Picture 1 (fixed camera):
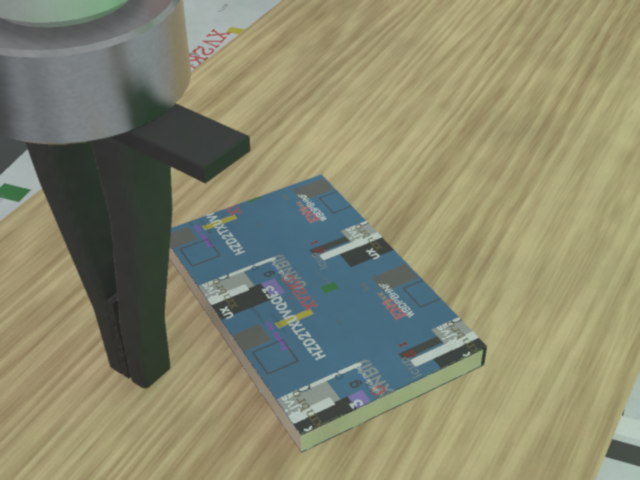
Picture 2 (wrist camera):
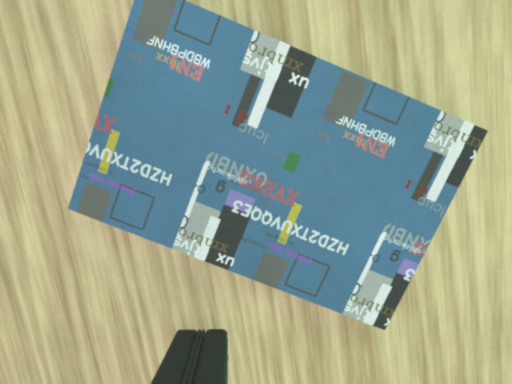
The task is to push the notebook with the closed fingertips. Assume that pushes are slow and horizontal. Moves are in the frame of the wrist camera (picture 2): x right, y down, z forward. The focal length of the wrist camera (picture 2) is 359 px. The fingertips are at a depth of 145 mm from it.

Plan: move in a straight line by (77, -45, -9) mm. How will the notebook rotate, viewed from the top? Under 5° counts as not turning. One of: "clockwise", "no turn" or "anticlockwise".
anticlockwise

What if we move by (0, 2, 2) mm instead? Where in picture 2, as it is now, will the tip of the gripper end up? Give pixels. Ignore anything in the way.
(203, 348)
